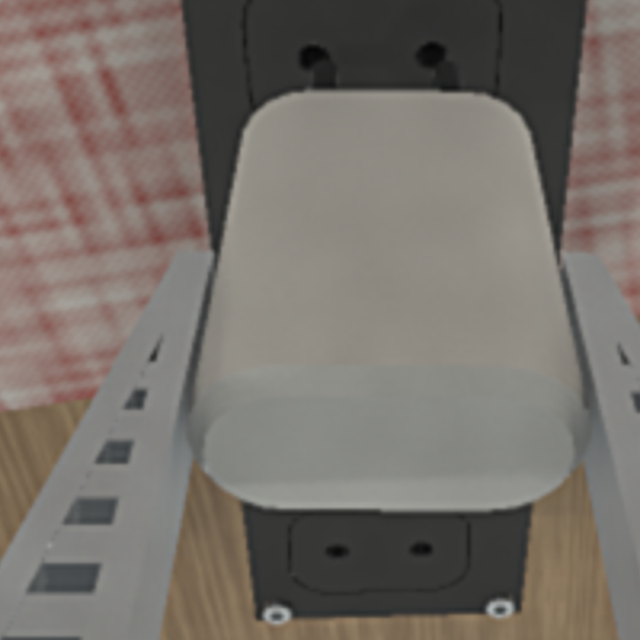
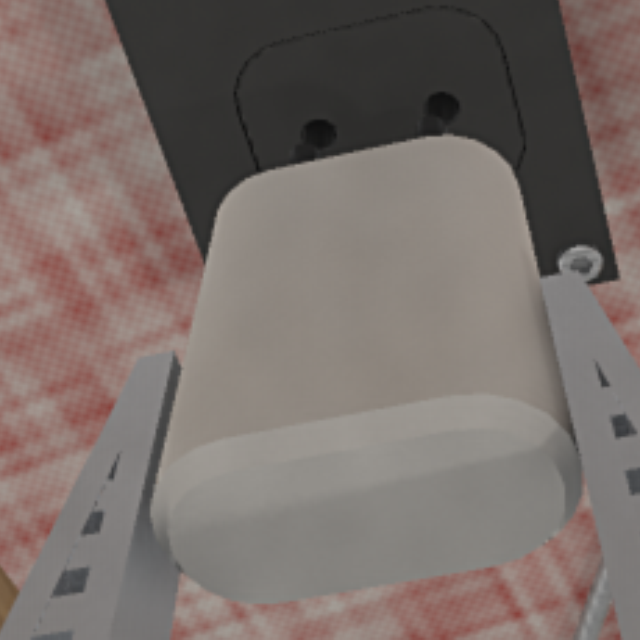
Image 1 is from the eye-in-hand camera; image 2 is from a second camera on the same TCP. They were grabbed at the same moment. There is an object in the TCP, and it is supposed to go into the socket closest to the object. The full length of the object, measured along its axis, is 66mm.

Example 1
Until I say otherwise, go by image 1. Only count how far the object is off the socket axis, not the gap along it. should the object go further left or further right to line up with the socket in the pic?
further left

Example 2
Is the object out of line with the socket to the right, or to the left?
right

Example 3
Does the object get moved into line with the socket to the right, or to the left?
left

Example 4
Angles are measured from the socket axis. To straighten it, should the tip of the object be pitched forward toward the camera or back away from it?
The tip should be pitched forward toward the camera.

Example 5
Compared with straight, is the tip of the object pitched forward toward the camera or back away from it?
The tip is pitched back away from the camera.

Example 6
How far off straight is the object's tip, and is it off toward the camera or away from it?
2°, away from the camera
